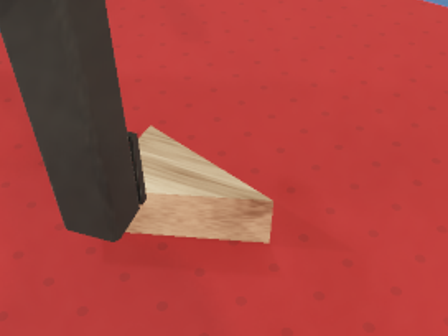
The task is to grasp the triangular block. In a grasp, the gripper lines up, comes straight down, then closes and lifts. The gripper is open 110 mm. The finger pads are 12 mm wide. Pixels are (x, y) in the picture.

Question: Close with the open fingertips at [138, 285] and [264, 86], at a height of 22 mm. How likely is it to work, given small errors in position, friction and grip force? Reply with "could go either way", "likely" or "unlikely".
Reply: unlikely
